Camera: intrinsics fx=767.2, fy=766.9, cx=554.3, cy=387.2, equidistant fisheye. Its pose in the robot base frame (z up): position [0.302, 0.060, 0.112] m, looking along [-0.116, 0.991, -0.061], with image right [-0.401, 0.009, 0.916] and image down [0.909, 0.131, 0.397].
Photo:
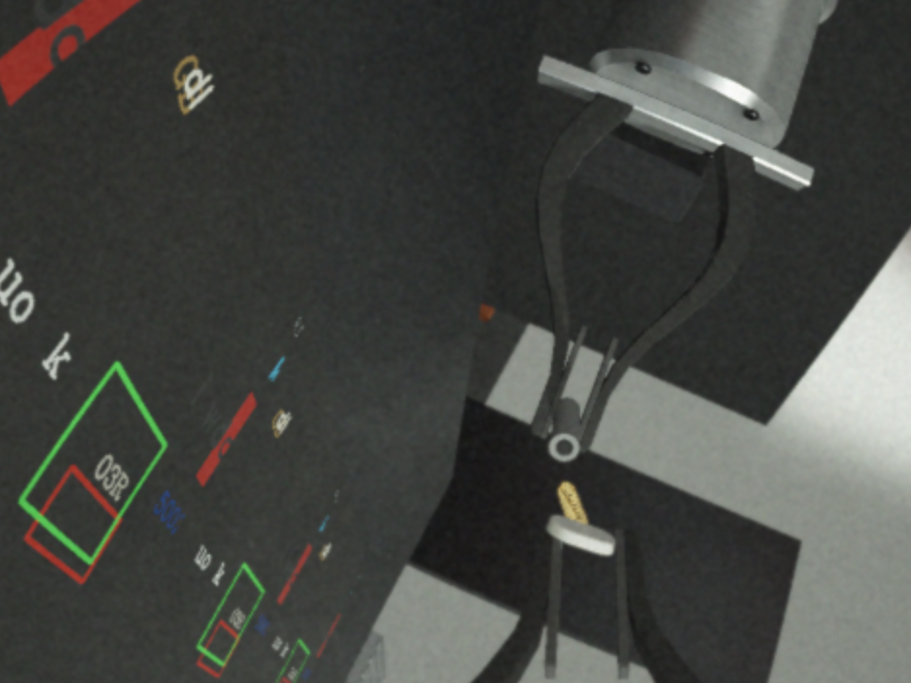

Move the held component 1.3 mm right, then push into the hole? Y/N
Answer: No. That move goes the wrong way. Swing the held component's rear end 6° left and 14° away from the camera, pivoting on its tip. Shift the held component 1.3 mm left. Then slide it straight in.

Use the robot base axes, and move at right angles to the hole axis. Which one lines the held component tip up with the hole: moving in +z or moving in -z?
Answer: -z

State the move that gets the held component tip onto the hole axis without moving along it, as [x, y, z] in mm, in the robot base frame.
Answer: [0.0, -0.2, -1.4]

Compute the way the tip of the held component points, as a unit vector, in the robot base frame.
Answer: [-0.19, 0.97, -0.17]

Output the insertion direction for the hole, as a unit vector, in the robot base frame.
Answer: [-0.43, 0.89, -0.15]
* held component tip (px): (566, 489)
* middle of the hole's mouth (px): (564, 447)
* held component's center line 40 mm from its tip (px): (583, 540)
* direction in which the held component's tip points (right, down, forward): [-0.07, -0.12, 0.99]
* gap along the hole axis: 23.7 mm
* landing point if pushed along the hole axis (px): (568, 449)
